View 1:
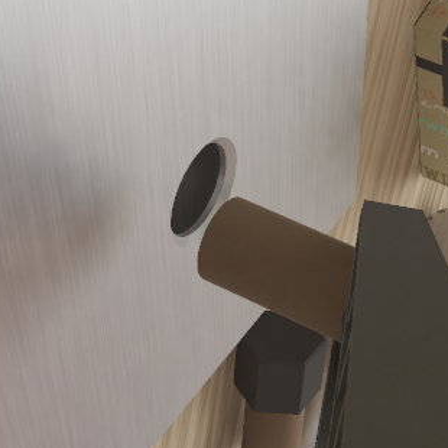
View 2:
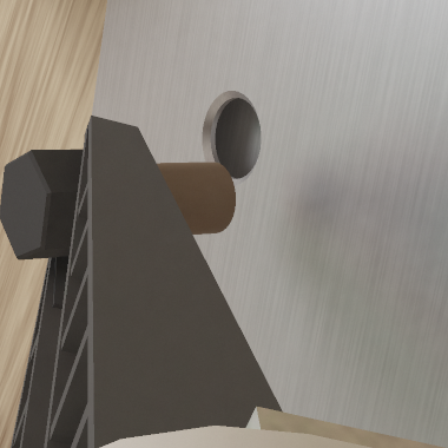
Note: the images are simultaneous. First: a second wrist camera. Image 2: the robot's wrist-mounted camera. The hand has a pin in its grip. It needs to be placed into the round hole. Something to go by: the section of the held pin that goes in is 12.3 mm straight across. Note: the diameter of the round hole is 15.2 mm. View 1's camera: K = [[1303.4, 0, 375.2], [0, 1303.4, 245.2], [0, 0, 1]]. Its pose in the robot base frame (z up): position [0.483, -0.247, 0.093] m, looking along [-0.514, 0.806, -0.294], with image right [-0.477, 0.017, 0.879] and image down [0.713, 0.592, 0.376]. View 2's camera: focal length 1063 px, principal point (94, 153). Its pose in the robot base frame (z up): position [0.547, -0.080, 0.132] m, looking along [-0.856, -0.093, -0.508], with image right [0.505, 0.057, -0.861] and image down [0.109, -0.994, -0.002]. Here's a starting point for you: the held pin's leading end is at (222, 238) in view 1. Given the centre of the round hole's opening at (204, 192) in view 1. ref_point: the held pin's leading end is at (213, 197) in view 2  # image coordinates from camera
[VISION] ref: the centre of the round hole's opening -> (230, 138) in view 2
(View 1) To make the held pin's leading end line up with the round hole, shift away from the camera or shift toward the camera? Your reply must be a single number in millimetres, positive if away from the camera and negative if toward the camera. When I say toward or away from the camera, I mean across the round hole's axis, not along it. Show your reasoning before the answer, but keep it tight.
View 1: tip at (222, 238), round hole at (204, 192)
View 2: tip at (213, 197), round hole at (230, 138)
Let g be the gap along the axis, d the offset away from view 1's camera, and s the offset downward in view 1
s ≈ 5.0 mm
In view 1 it looks 4.7 mm out along the axis: 0.91 g + 0.42 d - 0.01 s = 4.7
In view 2 it looks 10.2 mm across the axis (down is positive): -0.9 d - 0.43 s = 10.2
Solving: g = 11.6 mm, d = -13.7 mm
=> 13.7
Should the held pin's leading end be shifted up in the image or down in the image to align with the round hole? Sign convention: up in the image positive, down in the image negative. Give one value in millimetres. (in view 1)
5.0
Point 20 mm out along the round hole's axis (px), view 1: (320, 242)
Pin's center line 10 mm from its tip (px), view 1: (285, 266)
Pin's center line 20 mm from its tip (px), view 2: (115, 201)
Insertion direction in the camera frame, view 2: [0.86, 0.00, 0.51]
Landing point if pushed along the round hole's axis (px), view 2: (266, 196)
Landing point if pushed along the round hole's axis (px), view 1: (152, 207)
